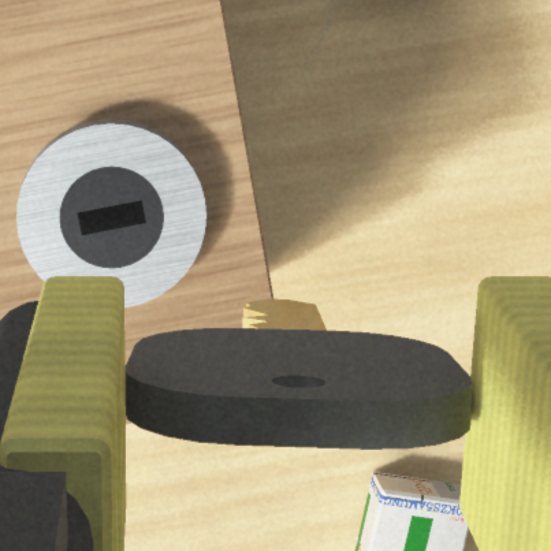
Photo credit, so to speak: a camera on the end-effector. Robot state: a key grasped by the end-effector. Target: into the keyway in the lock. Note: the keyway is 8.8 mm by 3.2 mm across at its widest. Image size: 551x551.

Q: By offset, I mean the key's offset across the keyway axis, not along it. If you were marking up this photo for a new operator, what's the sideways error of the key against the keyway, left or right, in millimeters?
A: Right, 18.0 mm

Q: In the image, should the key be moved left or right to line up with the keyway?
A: Left

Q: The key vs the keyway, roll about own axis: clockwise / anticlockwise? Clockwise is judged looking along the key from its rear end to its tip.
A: Clockwise

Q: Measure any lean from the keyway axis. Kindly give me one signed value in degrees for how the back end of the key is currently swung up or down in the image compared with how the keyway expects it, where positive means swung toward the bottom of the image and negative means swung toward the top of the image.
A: -8°

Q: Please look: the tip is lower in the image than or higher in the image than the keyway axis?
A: Lower

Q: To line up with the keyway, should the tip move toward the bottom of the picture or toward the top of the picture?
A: Up

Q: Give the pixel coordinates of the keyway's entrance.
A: (111, 217)

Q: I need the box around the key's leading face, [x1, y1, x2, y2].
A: [265, 298, 288, 321]

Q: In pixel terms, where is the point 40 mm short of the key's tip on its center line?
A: (296, 397)

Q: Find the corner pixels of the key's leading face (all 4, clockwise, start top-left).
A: (266, 298), (288, 299), (287, 321), (265, 320)

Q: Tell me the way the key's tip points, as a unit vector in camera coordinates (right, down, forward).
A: [0.07, -0.06, 1.00]

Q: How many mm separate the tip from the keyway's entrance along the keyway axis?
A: Unclear from nearly end-on: probably 15 to 31 mm. A look from the side would settle it.

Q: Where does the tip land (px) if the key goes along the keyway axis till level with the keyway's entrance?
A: (244, 246)

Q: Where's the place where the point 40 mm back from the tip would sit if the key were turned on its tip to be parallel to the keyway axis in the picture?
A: (357, 467)

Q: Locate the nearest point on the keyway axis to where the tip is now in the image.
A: (114, 275)

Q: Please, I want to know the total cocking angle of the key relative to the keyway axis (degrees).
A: 10°
